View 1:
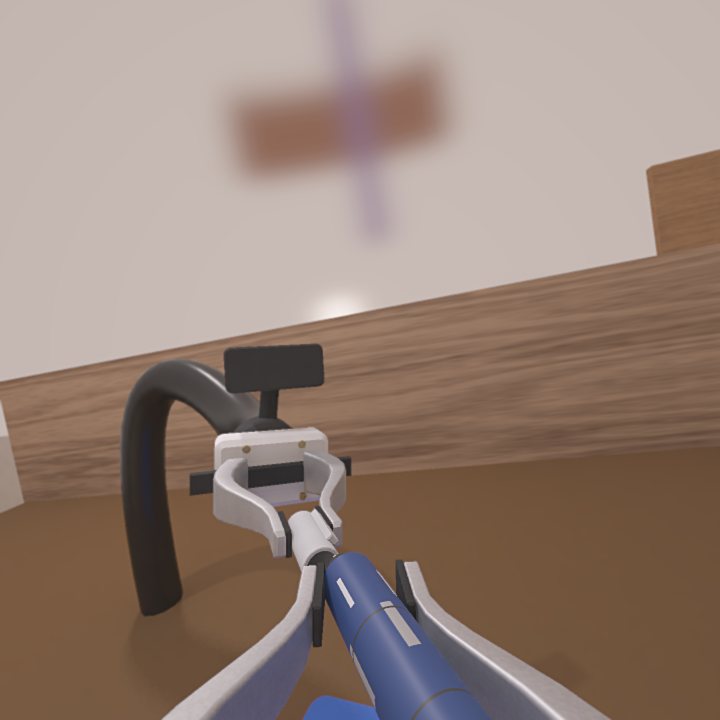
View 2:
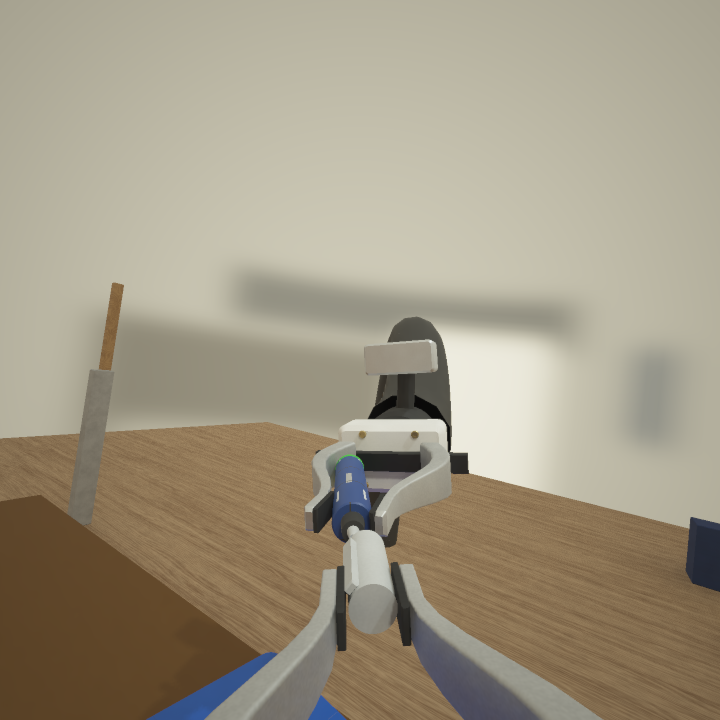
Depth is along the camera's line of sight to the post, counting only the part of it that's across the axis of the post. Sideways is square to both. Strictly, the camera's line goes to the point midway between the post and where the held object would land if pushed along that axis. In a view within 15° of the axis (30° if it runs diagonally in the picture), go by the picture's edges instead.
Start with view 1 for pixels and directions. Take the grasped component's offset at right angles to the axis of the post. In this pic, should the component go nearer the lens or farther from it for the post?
Nearer
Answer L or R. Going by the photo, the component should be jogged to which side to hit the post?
R
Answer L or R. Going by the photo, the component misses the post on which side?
L
